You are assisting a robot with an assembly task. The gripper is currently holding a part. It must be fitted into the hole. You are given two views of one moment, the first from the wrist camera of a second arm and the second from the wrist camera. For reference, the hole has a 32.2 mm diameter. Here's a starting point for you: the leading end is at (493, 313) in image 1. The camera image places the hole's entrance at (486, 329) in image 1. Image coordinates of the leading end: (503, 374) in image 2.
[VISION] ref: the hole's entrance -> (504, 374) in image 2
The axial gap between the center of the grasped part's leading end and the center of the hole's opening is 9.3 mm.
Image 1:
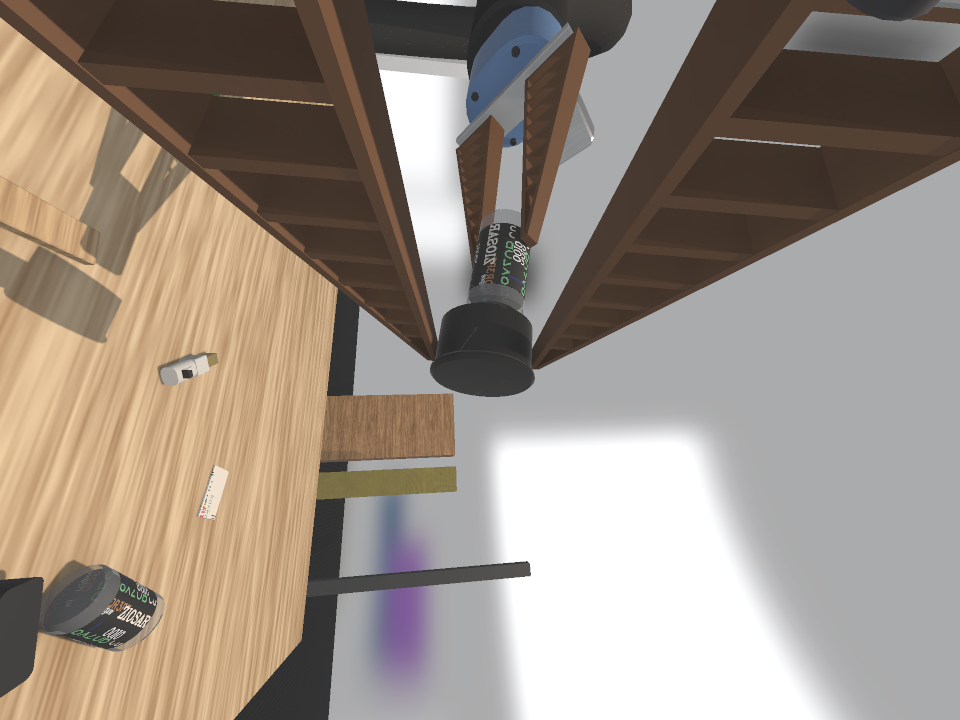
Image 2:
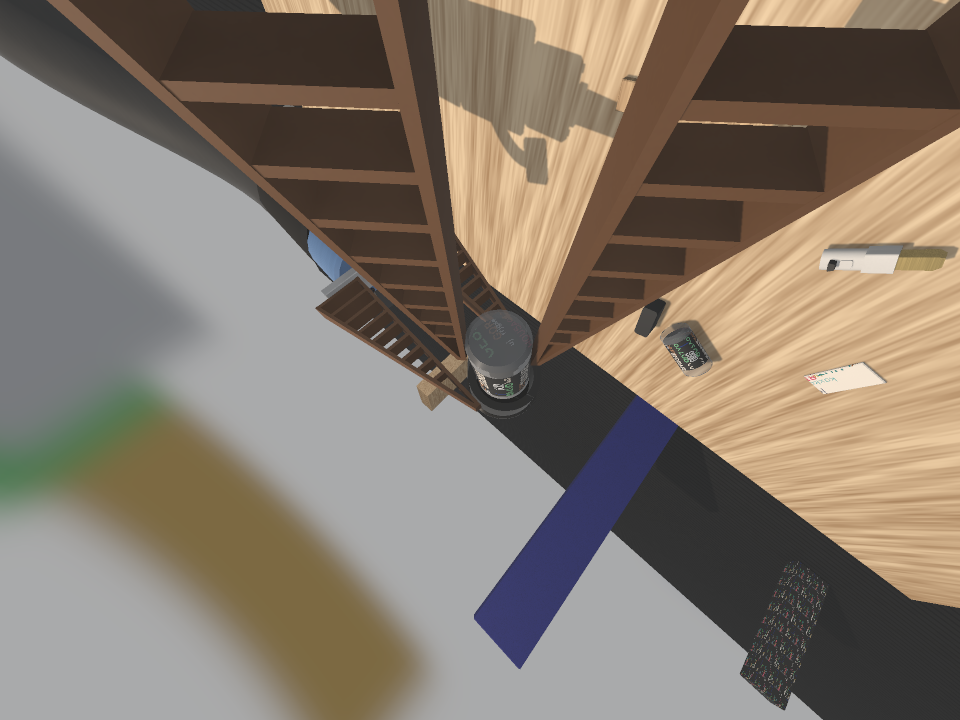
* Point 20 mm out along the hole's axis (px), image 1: (489, 292)
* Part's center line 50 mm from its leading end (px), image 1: (506, 227)
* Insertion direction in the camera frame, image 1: [-0.10, 0.90, -0.42]
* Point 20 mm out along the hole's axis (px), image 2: (507, 364)
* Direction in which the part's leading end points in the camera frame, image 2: [0.12, 0.31, 0.94]
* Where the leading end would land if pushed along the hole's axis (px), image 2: (502, 379)
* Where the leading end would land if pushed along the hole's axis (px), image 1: (492, 331)
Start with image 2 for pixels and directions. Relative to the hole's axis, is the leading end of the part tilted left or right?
Right
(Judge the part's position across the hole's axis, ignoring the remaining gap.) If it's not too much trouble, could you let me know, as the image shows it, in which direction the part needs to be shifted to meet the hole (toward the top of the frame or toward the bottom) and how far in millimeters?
Toward the top of the frame, 2.7 mm
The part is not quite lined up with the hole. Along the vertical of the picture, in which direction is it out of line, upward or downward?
Downward
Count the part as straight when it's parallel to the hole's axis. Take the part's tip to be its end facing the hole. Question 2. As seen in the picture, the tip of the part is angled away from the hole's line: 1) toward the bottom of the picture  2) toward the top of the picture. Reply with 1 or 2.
1
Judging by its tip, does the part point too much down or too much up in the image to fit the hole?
down
